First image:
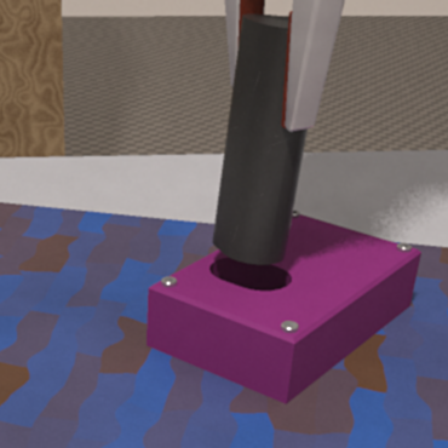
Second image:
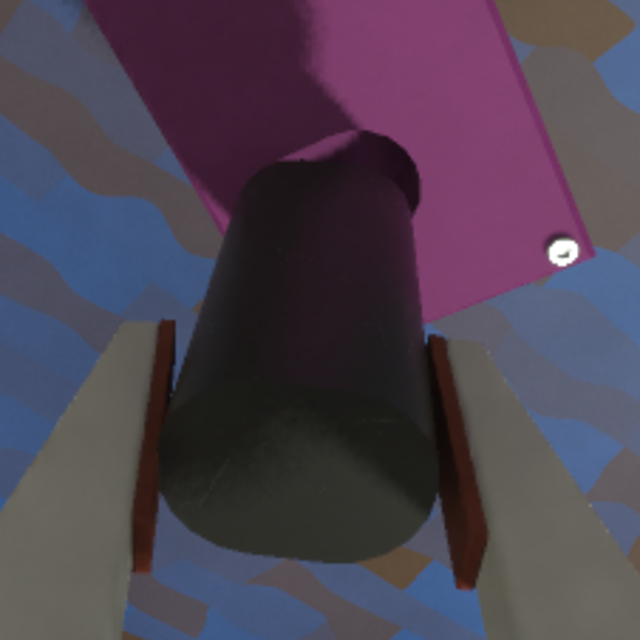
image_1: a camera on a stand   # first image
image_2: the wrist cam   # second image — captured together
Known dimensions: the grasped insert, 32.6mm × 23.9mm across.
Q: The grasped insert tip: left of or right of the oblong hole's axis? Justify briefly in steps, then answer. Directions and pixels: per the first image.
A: Leading end at [248, 248], oblong hole at [250, 273]
Gap along the axis ≈ 9.1 mm
Pushed straight in, it lands at [245, 270]
Its miss has a component of 4.7 px left
Scale that way ≈ 2.62 px/mm
Offset = 4.7 / 2.62 = 1.8 mm
Answer: Left
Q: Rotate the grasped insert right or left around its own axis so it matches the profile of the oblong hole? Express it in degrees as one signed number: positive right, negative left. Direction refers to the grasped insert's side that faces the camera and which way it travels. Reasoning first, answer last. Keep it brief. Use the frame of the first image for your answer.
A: Across its leading end, its midline runs from [219, 250] to [276, 247]
Matched to the oblong hole, that would run from [230, 255] to [264, 242]
So it's rolled about 31° left
Answer: 31
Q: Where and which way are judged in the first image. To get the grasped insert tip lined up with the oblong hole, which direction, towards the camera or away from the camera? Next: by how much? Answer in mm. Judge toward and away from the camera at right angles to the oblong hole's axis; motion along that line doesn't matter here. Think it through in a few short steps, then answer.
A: The first image: leading end at [248, 248], oblong hole at [250, 273]
The second image: leading end at [322, 224], oblong hole at [335, 200]
Let g be the gap along the axis, d the offset away from the first image's camera, and s the offset to the right in the first image
s ≈ -1.8 mm
In the first image it looks 9.0 mm out along the axis: 0.9 g + 0.43 d = 9.0
In the second image it looks -2.5 mm across the axis (right is positive): -0.81 d + 0.58 s = -2.5
Solving: g = 9.1 mm, d = 1.8 mm
Answer: Towards, 1.8 mm
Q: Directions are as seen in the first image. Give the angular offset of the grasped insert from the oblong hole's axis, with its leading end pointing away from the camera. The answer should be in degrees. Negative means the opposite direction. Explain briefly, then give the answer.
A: Leading end at [248, 248]
50 mm back along its center line: [269, 113]
If it were straight, that would be at [261, 115]
The difference has a component of 3.7 px away from the camera
At about 0.85 px/mm, that's 3.7 / 0.85 = 4.4 mm
Its tail end leans asin(4.4 / 50) = 5° that way, so its leading end points towards the camera
Answer: -5
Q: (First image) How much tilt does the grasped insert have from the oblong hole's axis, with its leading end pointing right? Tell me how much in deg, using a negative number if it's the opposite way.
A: -3
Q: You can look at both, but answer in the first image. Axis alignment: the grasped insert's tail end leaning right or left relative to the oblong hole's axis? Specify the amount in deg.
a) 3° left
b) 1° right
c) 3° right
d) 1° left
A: c
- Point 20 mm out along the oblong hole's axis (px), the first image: [255, 223]
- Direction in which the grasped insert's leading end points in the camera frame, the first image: [-0.09, 0.86, 0.51]
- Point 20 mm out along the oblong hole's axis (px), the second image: [336, 249]
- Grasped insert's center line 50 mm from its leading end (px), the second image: [308, 353]
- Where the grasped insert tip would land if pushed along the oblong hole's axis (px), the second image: [321, 203]
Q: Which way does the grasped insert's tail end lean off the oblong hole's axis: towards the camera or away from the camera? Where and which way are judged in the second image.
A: Towards
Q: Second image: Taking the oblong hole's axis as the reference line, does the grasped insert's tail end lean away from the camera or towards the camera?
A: Towards
